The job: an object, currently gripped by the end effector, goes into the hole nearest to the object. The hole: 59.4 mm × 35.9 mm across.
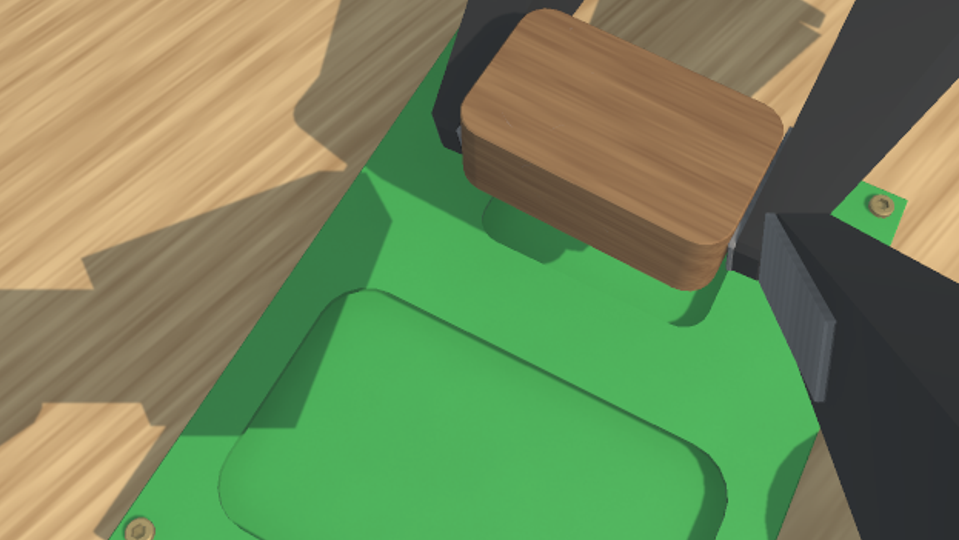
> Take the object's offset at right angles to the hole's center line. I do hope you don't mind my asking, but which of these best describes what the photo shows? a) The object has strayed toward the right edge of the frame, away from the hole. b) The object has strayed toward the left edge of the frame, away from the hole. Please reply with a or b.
b
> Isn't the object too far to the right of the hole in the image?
No
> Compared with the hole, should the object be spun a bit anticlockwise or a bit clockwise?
anticlockwise
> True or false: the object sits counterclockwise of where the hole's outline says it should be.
False.
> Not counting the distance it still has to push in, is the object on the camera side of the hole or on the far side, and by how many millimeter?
On the camera side, 5.8 mm.
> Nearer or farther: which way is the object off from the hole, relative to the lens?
Nearer
